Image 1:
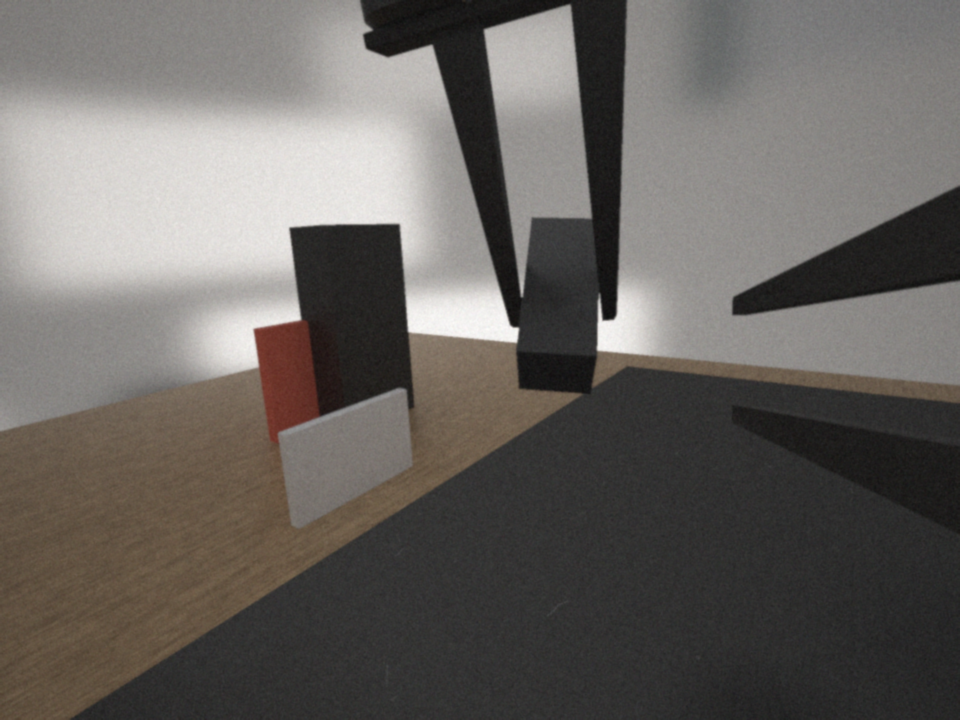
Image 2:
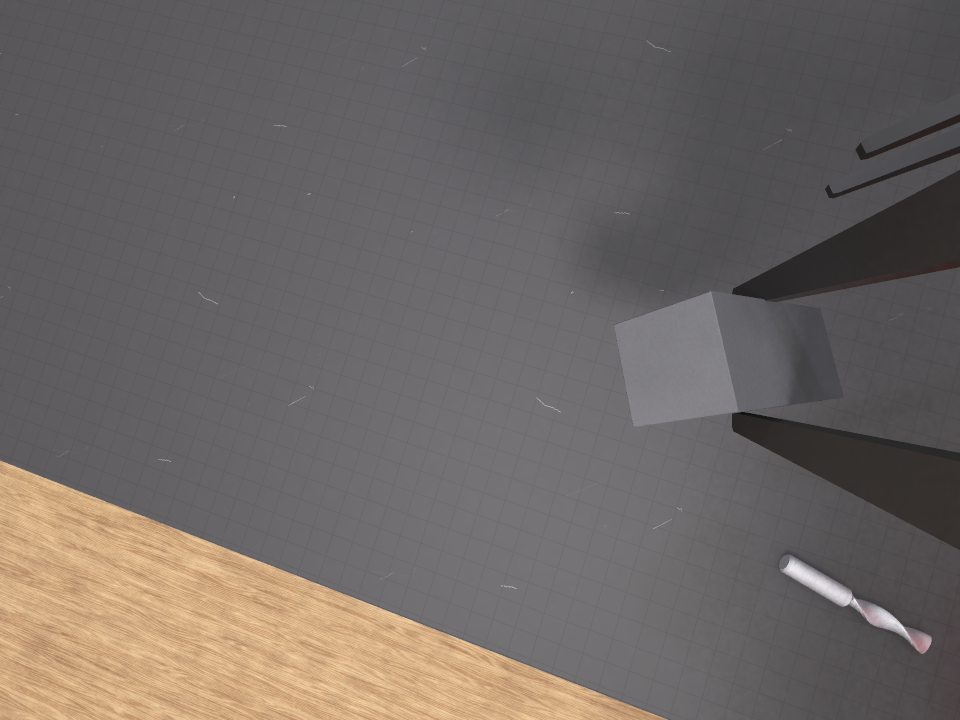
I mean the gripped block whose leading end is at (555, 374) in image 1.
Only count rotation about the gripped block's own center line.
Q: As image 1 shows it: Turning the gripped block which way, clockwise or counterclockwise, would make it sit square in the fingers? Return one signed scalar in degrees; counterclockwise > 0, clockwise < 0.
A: 12.9

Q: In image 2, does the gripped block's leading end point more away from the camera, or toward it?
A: Away

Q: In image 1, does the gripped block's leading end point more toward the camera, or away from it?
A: Toward
